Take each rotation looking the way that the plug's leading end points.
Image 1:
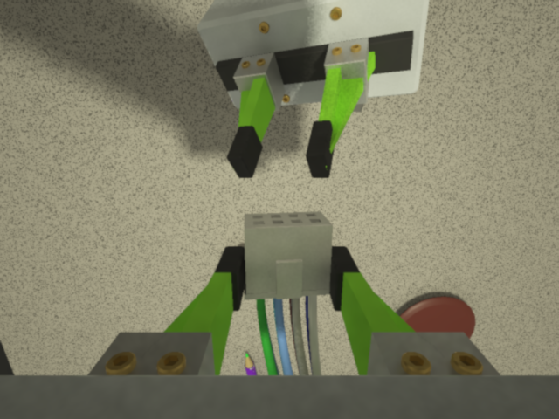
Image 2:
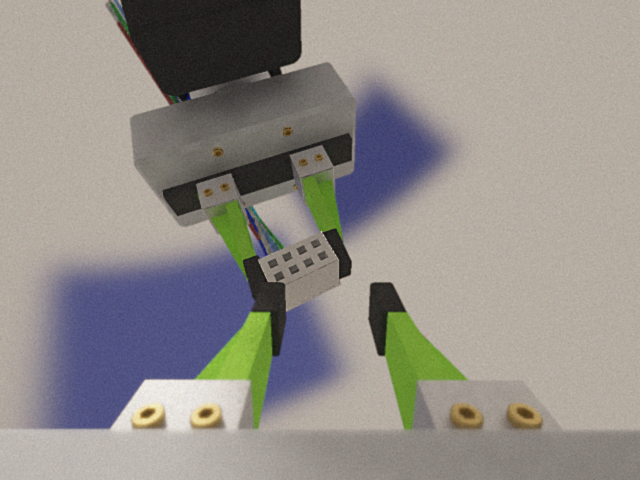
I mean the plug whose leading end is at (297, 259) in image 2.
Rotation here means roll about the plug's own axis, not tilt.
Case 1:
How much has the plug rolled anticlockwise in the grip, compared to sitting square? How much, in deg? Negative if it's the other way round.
-6
